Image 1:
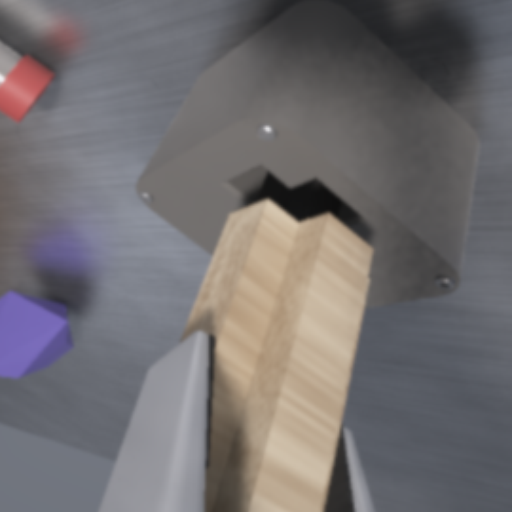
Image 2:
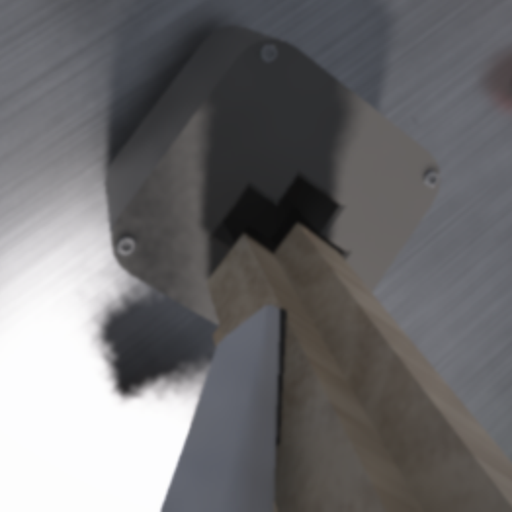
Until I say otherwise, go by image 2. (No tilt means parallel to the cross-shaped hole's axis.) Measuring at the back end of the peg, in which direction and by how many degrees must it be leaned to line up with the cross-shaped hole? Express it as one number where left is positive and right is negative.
-2°
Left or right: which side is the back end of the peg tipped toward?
Left
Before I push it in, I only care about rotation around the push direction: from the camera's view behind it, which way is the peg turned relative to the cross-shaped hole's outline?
Clockwise
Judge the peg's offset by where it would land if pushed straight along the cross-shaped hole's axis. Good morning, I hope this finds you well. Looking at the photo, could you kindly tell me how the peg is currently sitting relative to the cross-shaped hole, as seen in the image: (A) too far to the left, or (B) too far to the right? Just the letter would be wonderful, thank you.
A
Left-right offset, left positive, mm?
5 mm
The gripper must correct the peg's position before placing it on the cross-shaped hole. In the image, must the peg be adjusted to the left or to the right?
To the right
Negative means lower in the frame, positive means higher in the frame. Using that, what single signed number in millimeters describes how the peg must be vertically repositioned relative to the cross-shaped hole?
+7 mm
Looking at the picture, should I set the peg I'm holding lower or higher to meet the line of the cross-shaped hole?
higher
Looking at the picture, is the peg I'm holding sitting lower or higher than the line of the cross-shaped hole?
lower
